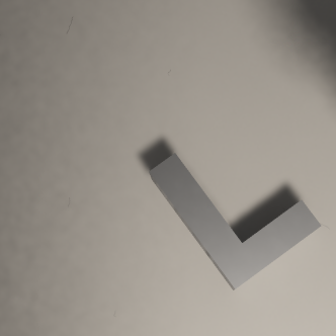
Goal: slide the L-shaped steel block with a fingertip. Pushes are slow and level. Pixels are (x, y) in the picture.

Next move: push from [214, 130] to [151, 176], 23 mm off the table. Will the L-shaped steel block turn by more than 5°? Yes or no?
Yes
